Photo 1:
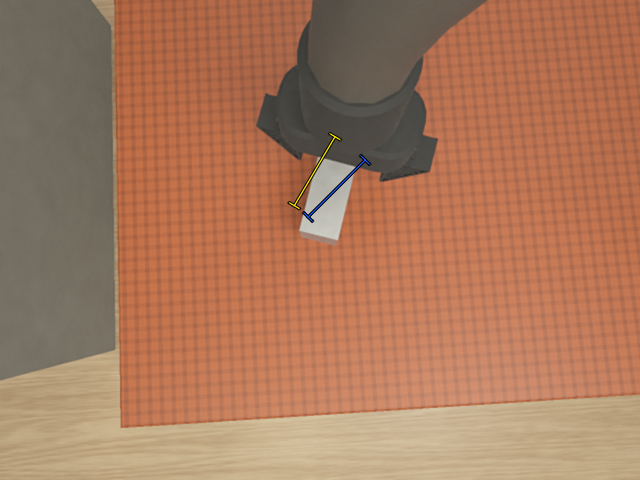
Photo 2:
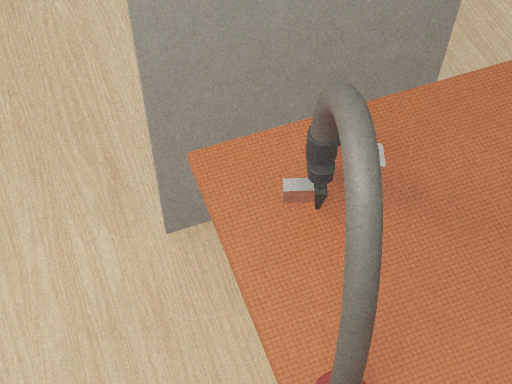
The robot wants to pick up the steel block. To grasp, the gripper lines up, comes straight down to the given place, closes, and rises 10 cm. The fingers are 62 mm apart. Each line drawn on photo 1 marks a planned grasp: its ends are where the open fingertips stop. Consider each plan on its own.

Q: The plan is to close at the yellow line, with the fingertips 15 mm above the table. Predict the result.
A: It slips out as the fingers close.

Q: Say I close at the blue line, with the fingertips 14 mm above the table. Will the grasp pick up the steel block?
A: No
